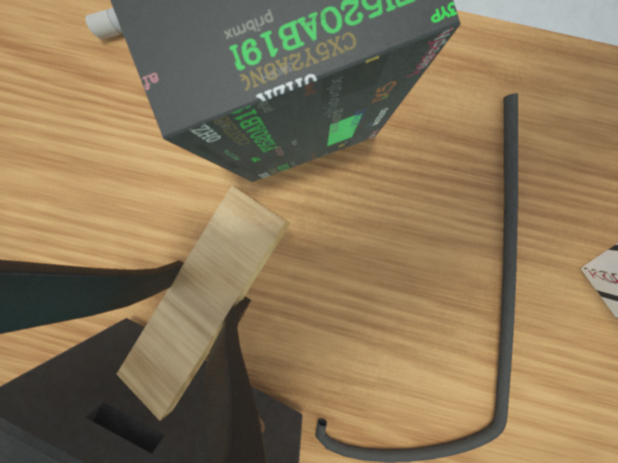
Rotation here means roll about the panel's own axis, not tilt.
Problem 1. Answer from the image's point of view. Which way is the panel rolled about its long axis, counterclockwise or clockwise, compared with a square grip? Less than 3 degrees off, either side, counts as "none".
Clockwise
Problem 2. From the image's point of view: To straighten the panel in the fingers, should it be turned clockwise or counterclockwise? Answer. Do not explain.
Counterclockwise
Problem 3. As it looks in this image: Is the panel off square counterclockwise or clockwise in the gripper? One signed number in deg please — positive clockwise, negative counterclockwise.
+14.6
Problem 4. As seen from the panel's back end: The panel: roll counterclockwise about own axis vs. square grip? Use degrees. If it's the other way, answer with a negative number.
-14.6
